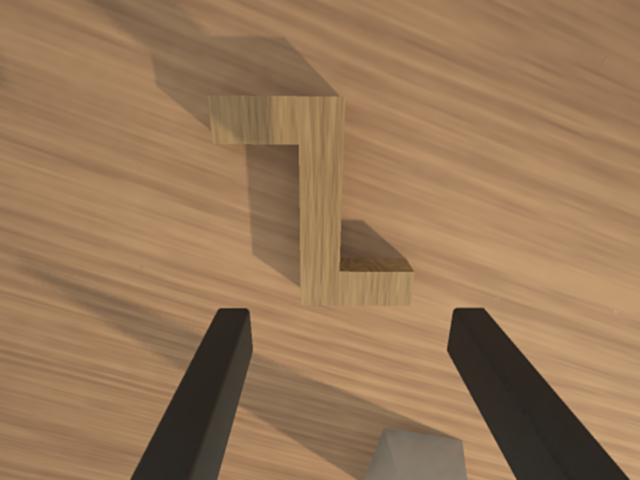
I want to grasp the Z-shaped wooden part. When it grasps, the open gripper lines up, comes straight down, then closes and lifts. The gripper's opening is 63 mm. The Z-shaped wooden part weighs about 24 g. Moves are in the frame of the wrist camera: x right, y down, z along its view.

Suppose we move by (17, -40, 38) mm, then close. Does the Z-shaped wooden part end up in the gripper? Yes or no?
No
